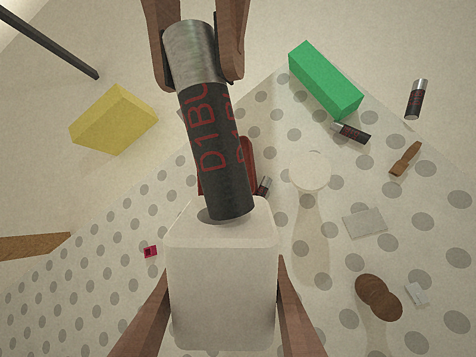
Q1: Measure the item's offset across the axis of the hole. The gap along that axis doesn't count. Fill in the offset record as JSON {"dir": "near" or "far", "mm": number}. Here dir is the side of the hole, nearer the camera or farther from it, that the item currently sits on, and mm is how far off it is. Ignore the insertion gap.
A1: {"dir": "near", "mm": 6.1}
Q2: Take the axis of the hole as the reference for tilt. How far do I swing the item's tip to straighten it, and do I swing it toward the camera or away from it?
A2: 7°, away from the camera
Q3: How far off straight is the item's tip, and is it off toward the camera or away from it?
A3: 7°, toward the camera
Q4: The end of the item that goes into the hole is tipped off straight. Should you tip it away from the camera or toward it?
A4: away
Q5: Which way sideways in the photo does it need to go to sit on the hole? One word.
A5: left
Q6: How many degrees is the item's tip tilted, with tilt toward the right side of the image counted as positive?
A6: 12°
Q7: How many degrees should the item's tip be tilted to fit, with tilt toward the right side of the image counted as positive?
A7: -12°
